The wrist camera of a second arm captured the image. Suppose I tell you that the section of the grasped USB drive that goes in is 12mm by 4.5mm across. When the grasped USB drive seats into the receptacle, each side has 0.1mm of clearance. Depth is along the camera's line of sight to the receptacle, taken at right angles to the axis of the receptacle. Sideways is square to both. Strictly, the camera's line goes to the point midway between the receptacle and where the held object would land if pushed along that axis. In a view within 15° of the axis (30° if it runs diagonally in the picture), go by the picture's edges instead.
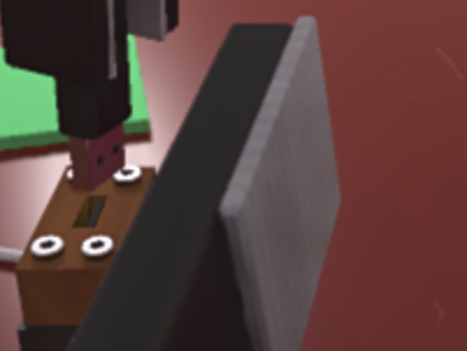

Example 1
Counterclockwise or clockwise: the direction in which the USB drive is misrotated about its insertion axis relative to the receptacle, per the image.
clockwise
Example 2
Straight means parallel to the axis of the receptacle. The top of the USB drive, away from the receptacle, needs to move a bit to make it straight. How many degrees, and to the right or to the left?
3° to the left
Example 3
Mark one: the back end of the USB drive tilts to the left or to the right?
right
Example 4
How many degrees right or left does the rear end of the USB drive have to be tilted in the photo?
3° left.
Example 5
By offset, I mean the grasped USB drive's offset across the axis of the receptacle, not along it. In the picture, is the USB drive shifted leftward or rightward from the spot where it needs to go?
It's shifted rightward.
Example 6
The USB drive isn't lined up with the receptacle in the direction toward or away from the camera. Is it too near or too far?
Too near
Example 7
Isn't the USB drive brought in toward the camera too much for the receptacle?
Yes
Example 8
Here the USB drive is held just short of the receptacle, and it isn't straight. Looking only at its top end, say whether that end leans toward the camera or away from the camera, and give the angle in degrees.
Away from the camera, 6°
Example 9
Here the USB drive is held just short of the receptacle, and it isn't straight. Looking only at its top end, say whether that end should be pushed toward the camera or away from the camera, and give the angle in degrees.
Toward the camera, 6°
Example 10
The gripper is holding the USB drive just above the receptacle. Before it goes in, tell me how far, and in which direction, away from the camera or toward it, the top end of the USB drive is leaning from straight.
6 degrees, away from the camera
